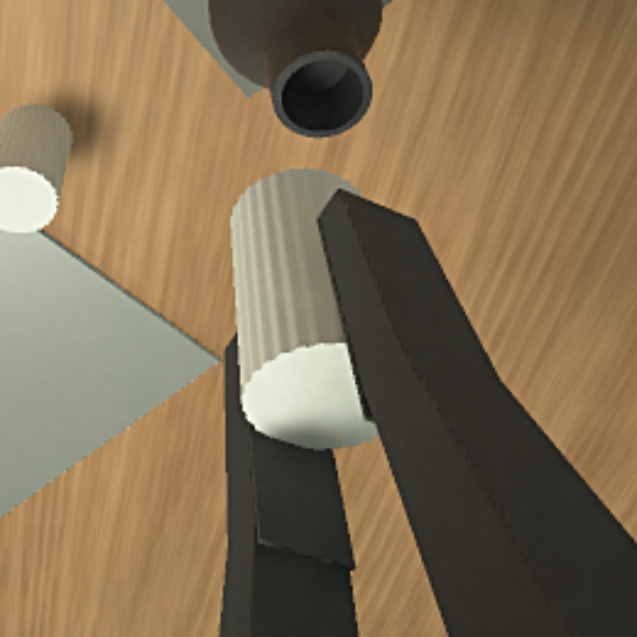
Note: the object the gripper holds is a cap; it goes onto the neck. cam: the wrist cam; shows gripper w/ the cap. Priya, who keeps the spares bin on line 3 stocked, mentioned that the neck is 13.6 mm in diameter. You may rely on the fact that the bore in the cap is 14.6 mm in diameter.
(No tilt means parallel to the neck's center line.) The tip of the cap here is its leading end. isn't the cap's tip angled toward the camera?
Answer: yes
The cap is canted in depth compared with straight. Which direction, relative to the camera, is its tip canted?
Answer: Toward the camera
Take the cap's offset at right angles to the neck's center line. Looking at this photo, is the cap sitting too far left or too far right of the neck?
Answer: It's sitting too far left.
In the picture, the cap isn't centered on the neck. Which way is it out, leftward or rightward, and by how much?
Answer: Leftward, 7 mm
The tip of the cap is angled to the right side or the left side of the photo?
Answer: It is angled to the right side.
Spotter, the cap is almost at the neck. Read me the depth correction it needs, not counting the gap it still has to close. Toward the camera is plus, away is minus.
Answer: +18 mm
